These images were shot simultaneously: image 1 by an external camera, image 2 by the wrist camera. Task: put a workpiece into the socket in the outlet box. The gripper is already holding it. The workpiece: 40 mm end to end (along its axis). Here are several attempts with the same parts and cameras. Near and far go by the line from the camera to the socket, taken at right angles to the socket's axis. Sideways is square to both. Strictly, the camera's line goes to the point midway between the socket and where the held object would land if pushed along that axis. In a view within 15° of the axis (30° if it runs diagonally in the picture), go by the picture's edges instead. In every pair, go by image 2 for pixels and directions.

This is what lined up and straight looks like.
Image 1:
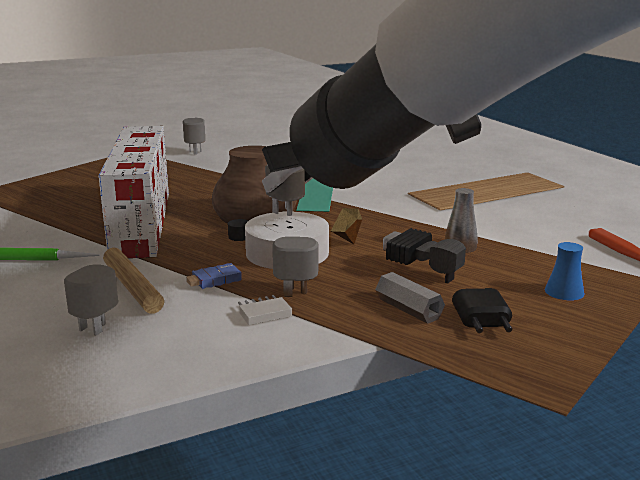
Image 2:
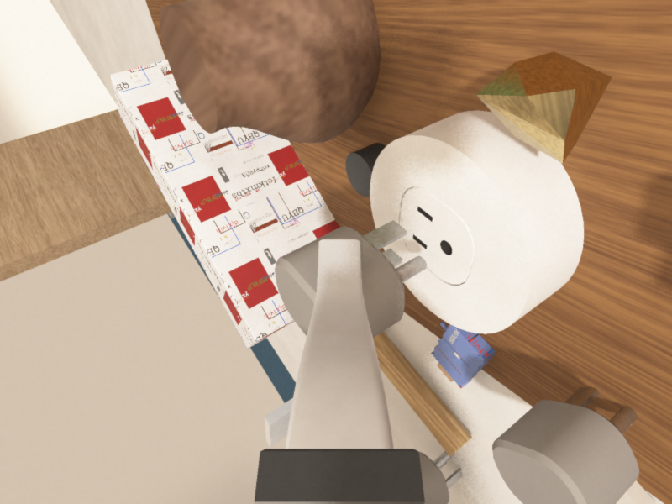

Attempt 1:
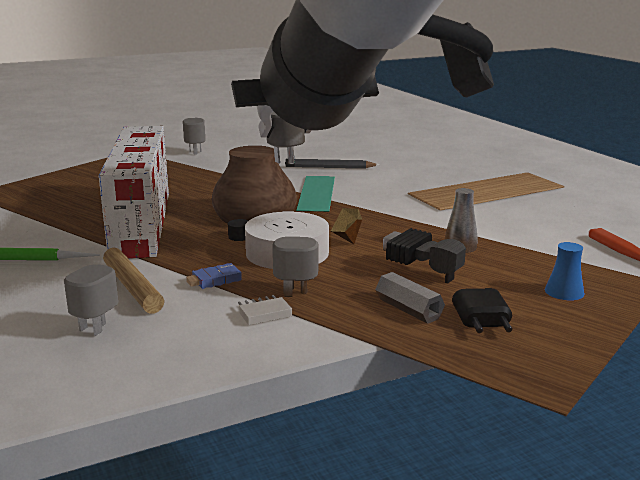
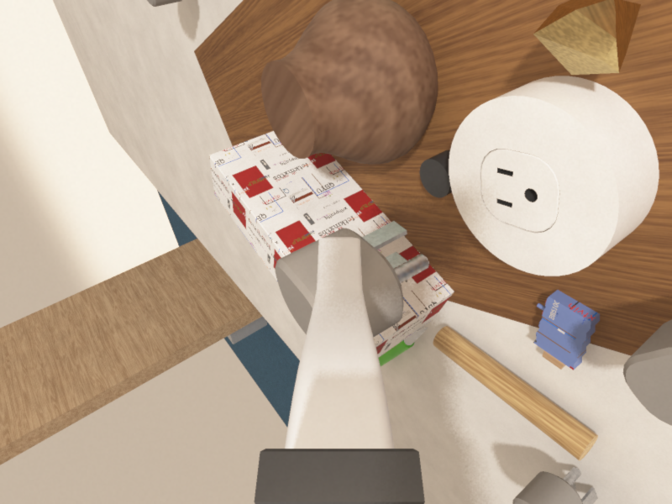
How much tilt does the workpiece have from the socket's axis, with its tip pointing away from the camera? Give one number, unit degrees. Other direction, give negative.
-5.0

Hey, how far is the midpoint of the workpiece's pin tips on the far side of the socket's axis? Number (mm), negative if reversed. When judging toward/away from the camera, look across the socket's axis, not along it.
-2

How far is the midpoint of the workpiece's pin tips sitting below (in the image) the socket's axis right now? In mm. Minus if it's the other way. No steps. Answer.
-1

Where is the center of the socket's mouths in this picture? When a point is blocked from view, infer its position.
(516, 191)

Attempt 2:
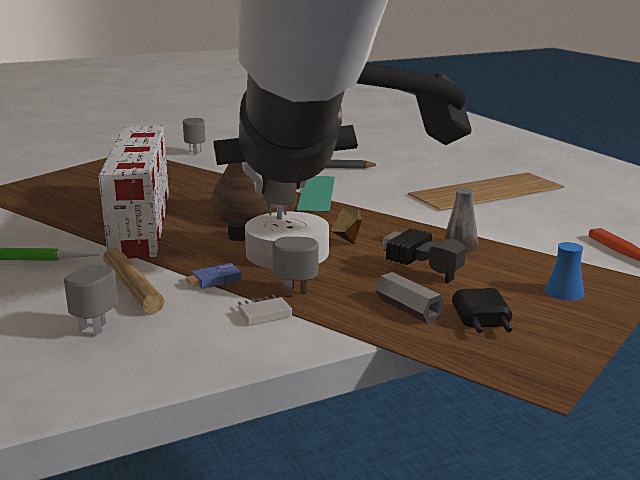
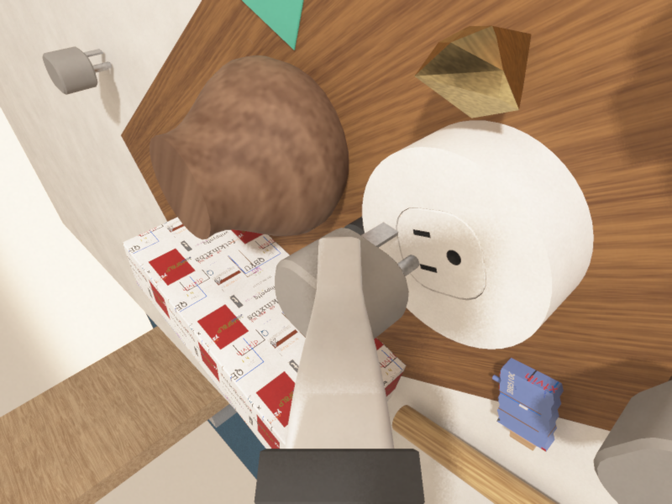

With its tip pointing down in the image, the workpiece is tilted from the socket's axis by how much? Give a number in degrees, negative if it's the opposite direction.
0.5

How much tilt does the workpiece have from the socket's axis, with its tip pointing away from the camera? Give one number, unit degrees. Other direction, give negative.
3.2

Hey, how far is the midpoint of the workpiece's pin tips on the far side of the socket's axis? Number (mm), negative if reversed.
9

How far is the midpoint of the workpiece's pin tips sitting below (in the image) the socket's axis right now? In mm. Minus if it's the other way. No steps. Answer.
-8

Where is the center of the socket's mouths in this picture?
(437, 254)

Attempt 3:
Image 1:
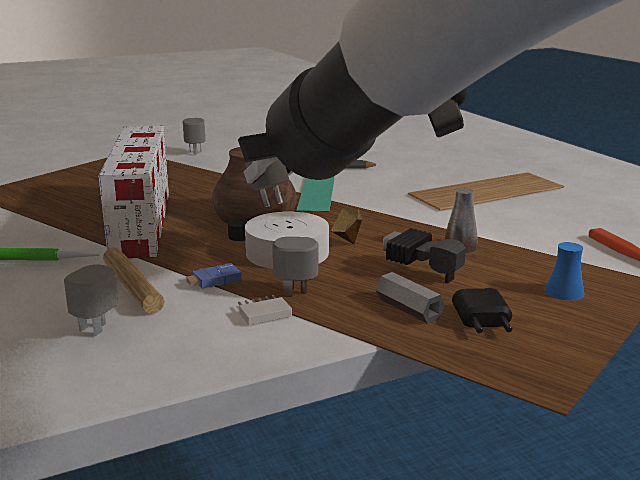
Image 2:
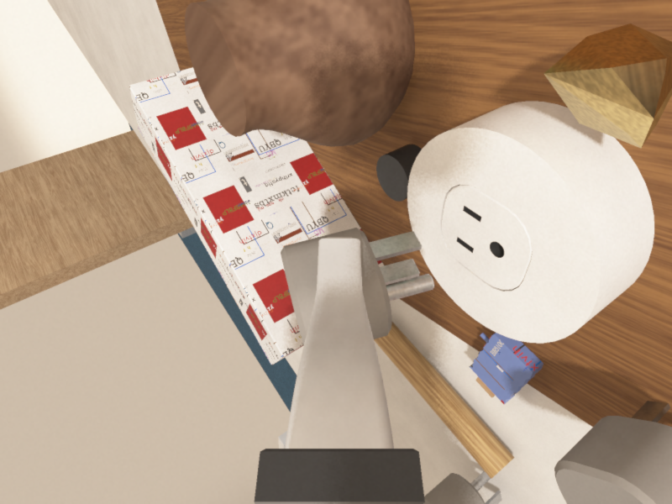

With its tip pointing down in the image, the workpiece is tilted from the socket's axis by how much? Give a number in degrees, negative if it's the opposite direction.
15.4

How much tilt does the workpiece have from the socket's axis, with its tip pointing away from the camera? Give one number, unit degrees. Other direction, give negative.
-15.6

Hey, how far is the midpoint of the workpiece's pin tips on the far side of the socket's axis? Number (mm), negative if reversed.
7

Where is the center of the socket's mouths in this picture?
(481, 238)
